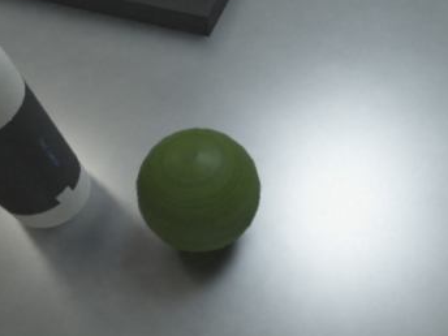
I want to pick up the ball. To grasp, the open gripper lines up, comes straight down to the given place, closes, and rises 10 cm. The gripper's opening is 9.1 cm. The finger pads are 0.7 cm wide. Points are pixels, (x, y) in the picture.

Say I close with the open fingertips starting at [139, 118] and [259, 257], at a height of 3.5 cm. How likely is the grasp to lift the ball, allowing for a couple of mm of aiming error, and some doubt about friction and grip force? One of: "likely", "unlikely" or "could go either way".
could go either way
